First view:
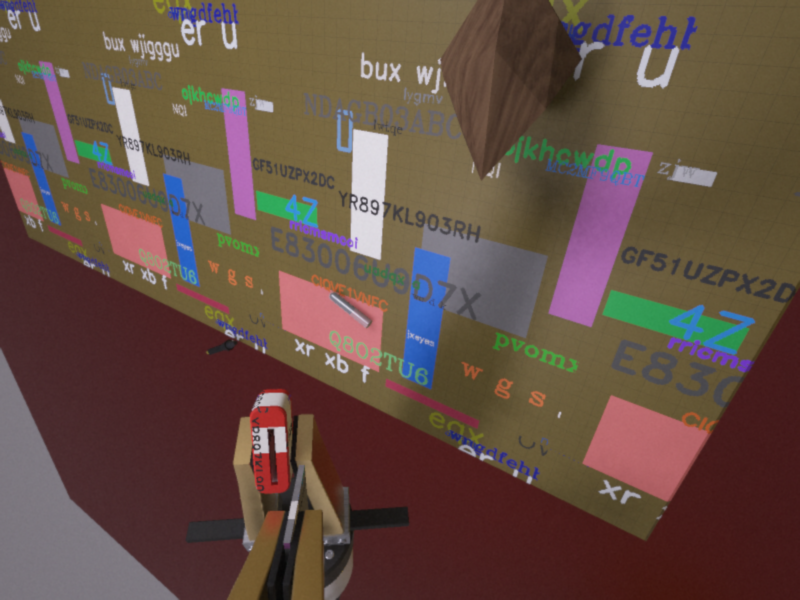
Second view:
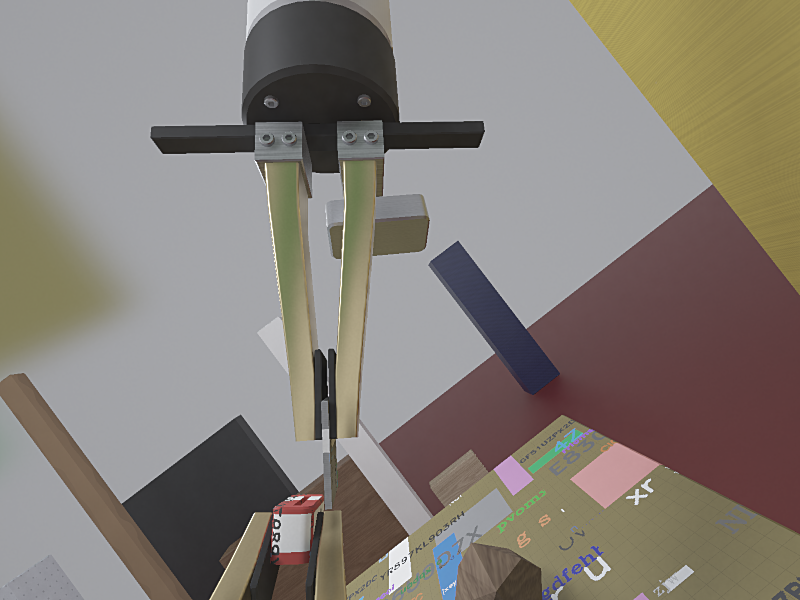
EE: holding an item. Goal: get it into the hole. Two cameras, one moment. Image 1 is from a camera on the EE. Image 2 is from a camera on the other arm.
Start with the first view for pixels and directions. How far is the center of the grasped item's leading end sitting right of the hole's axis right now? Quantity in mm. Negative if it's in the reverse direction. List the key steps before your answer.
Leading end at (304, 488), hole at (272, 457)
Gap along the axis ≈ 2.2 mm
Pushed straight in, it lands at (304, 484)
Its miss has a component of 36.7 px right
Scale that way ≈ 2.64 px/mm
Offset = 36.7 / 2.64 = 13.9 mm
Answer: 13.9
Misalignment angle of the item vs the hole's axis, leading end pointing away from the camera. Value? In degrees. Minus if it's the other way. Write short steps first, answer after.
If it were straight, the item would be seen about 38° from end-on
It's seen about 48° from end-on
Its back end leans 48 - 38 = 10° farther from the camera, so its leading end points closer to the camera
Answer: -10
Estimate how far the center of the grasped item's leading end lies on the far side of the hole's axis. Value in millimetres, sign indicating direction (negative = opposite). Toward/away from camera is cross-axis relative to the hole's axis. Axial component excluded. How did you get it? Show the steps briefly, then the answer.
The first view: leading end at (304, 488), hole at (272, 457)
The second view: leading end at (332, 497), hole at (302, 500)
Let g be the gap along the axis, d the offset away from the first view's camera, and s the offset to the right in the first view
s ≈ 13.9 mm
In the first view it looks 8.6 mm out along the axis: 0.57 g + 0.82 d - 0.06 s = 8.6
In the second view it looks 0.6 mm out along the axis: 0.99 g - 0.1 d - 0.04 s = 0.6
Solving: g = 2.2 mm, d = 10.0 mm
Answer: 10.0
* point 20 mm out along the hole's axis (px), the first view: (262, 492)
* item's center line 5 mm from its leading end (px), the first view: (302, 498)
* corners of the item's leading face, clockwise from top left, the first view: (299, 464), (304, 464), (308, 510), (303, 510)
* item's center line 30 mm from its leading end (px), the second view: (328, 404)
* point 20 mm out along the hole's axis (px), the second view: (305, 441)
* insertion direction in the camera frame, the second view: [0.01, 0.95, -0.30]
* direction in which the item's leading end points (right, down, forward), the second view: [0.06, 0.99, -0.13]
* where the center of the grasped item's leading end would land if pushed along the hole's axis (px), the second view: (331, 504)
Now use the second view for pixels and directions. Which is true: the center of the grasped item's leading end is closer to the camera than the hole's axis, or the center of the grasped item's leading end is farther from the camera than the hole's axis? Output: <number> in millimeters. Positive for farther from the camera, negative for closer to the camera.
-14.0
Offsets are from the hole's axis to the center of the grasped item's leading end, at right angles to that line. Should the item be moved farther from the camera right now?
Yes
